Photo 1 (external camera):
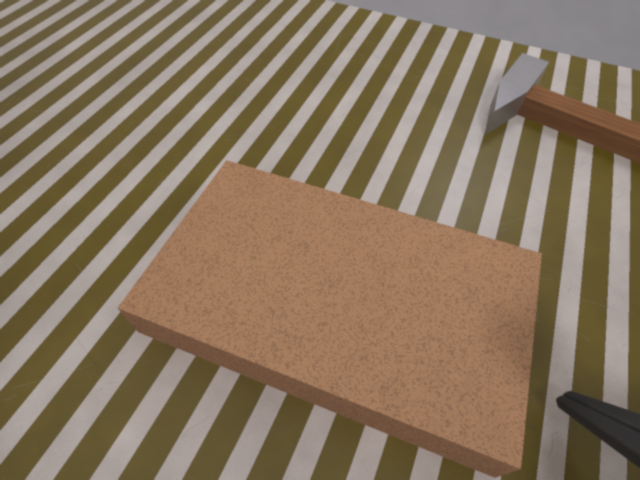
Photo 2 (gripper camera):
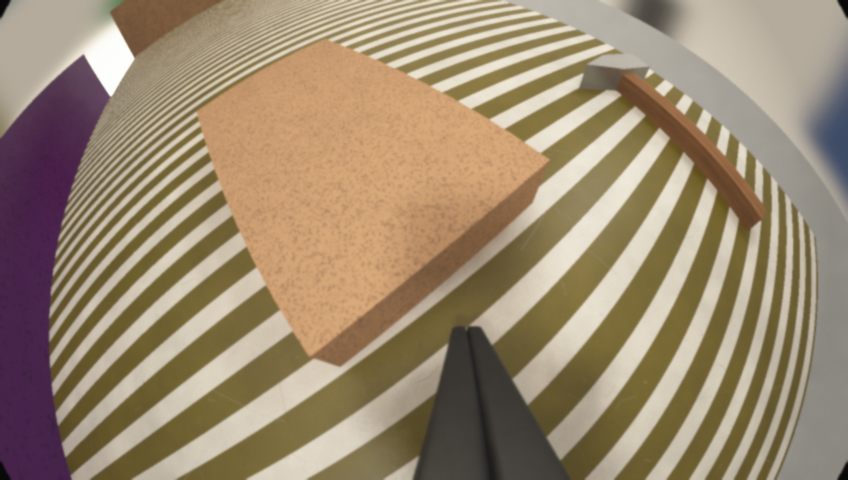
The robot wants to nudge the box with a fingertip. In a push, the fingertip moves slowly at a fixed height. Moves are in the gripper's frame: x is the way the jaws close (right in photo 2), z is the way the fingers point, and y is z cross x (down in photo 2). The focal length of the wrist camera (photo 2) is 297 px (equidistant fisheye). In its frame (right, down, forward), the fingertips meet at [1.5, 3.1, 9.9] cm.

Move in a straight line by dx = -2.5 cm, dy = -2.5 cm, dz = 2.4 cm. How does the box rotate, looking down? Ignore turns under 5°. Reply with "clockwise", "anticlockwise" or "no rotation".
no rotation
